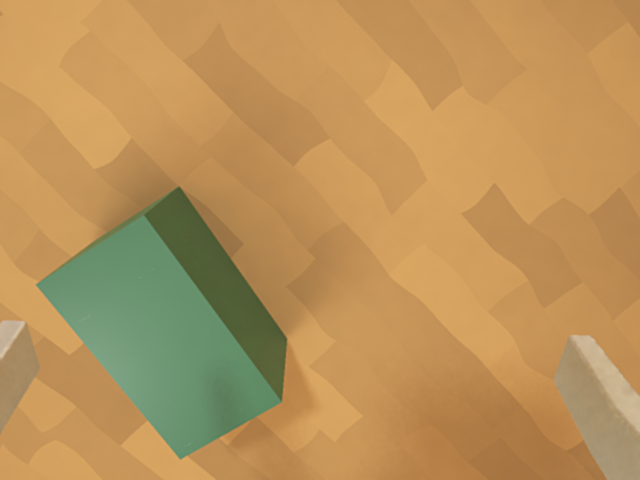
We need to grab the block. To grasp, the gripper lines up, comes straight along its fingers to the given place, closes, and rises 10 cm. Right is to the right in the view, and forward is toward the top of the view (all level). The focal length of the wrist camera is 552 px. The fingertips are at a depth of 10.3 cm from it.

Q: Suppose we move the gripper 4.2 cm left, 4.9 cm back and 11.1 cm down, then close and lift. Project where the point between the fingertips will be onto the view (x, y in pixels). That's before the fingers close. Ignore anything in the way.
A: [201, 332]

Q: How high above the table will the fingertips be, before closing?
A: 1.9 cm

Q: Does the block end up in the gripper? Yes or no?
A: Yes

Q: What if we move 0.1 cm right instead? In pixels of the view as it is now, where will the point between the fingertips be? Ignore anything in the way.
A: [308, 352]

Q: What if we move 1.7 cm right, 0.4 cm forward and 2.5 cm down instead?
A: [376, 282]
